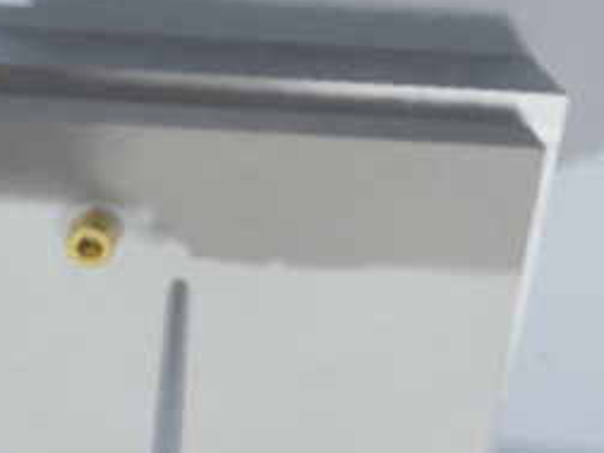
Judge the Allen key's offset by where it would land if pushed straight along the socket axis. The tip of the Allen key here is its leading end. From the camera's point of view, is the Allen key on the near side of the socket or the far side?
The far side.

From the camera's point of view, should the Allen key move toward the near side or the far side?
Toward the near side.

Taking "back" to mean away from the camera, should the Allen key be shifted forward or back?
forward

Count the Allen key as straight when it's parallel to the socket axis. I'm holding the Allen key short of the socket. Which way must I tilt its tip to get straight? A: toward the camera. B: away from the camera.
B

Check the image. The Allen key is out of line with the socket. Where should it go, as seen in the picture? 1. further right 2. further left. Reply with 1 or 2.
2
